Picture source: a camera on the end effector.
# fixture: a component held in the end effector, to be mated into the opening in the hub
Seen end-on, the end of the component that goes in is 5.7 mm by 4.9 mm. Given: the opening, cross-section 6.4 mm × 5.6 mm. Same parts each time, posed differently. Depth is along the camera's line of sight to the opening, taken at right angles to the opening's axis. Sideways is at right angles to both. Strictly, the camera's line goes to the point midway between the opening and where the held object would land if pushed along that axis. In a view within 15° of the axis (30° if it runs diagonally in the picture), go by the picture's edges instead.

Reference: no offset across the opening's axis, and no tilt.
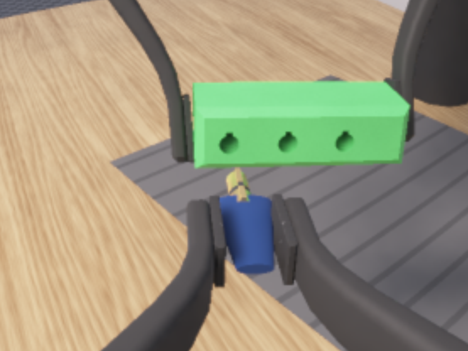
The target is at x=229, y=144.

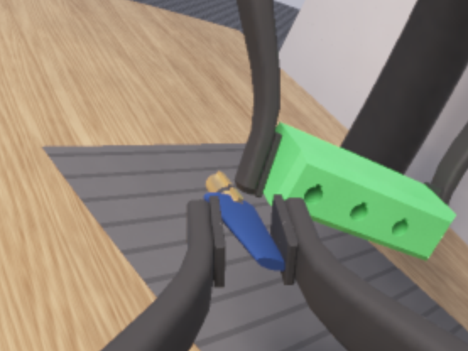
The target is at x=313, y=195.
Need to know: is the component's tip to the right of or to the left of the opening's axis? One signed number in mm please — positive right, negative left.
-20.7

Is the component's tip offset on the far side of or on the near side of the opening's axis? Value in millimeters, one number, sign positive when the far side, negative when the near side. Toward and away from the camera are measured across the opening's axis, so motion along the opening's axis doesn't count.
-25.4
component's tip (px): x=214, y=182
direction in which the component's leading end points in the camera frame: [-0.26, -0.33, 0.91]

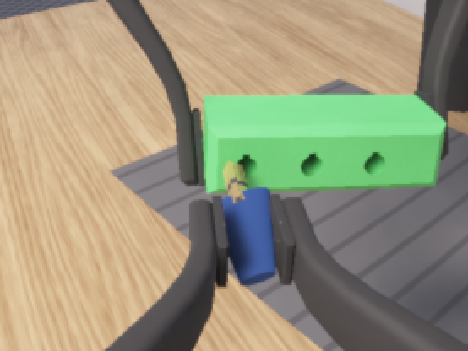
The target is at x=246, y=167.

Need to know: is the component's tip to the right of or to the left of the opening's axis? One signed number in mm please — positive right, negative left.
-3.1

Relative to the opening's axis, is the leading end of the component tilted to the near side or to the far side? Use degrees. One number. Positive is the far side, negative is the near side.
-8
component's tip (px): x=233, y=169
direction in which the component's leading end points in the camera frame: [-0.07, -0.49, 0.87]

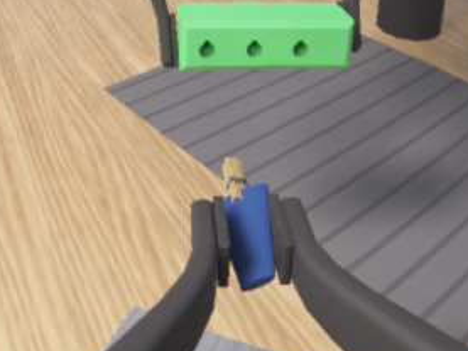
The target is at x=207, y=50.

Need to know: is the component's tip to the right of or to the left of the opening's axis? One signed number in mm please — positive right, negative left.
0.2

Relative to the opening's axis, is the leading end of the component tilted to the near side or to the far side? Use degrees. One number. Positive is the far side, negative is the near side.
-7

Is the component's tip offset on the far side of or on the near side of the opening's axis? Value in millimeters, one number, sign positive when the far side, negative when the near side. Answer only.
3.7
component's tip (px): x=232, y=164
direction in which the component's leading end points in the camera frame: [-0.08, -0.55, 0.83]

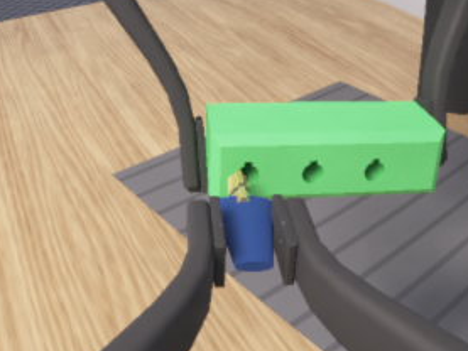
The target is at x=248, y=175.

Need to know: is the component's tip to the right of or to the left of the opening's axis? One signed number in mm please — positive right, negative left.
-2.8

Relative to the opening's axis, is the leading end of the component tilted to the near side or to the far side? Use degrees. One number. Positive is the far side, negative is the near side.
2
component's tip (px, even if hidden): x=237, y=180
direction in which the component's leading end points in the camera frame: [-0.02, -0.34, 0.94]

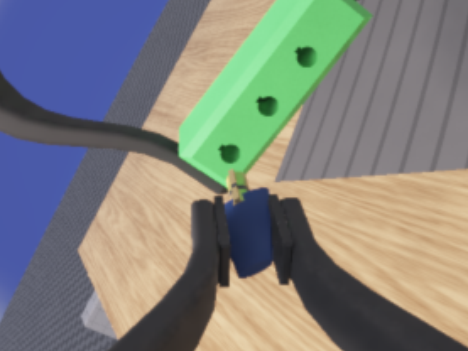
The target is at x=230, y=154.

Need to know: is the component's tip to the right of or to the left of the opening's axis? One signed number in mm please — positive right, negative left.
0.1

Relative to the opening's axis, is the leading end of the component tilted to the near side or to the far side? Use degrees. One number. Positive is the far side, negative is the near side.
-2

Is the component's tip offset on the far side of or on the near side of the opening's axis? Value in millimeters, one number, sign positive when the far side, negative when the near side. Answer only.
0.1
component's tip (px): x=236, y=178
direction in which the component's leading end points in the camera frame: [-0.03, -0.37, 0.93]

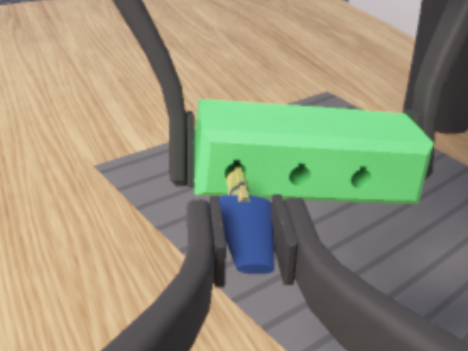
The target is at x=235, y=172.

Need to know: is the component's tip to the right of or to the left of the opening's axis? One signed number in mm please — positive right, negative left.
-0.1

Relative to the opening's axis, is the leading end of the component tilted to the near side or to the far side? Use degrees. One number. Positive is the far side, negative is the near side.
0

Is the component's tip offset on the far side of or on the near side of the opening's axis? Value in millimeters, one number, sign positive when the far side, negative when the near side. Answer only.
0.1
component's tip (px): x=236, y=178
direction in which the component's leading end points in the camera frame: [-0.03, -0.37, 0.93]

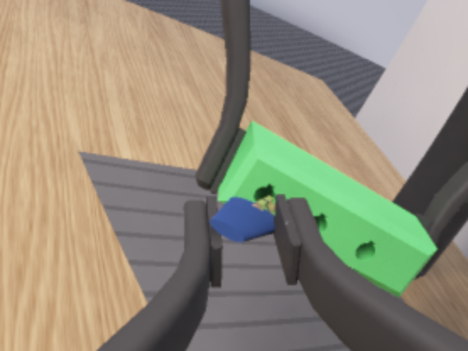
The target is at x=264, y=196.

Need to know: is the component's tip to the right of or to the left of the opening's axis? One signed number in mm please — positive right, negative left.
-0.1

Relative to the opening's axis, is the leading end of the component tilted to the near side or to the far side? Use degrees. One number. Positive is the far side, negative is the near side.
19

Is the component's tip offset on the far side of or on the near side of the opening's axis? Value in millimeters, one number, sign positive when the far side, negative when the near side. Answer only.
-0.2
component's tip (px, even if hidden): x=266, y=208
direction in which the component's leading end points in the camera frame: [0.31, 0.02, 0.95]
